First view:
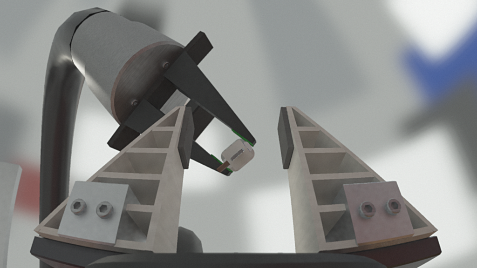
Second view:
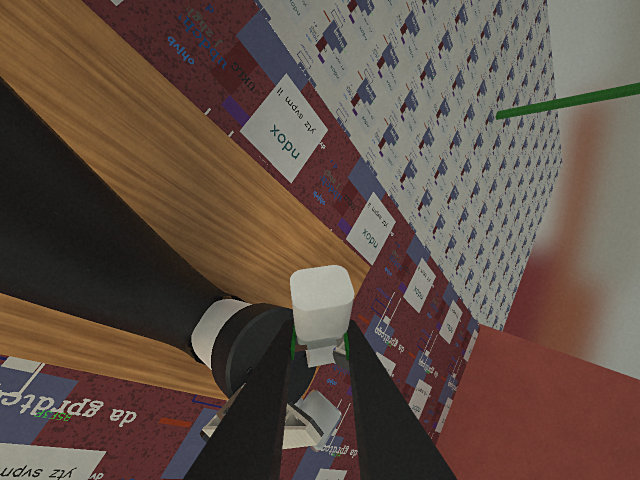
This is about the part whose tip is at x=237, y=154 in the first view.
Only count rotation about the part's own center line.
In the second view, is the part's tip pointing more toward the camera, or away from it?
Away

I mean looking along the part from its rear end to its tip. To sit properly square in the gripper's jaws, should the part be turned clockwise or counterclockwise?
Clockwise

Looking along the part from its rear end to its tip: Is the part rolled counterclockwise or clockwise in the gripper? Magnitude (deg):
11° counterclockwise
